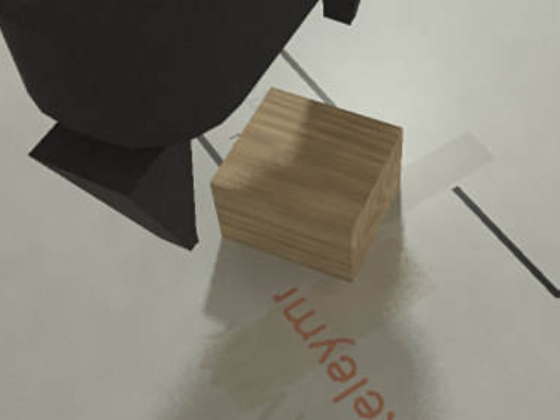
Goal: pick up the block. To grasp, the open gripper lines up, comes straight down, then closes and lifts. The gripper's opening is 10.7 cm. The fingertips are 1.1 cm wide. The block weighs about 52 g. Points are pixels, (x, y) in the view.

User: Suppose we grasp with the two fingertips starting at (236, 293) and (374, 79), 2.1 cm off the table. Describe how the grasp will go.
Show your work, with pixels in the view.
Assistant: Way in: clear.
The fingers overlap it by 1.3 cm from their tips.
Width at the pads: 4.8 cm
Once gripped, the pads press on it head-on.
Weight: about 52 g
Center of mass: (311, 183), 0.1 cm horizontally from the middle of where it's gripped
The pads can hold that.
Answer: It's held firmly, and lifts cleanly.
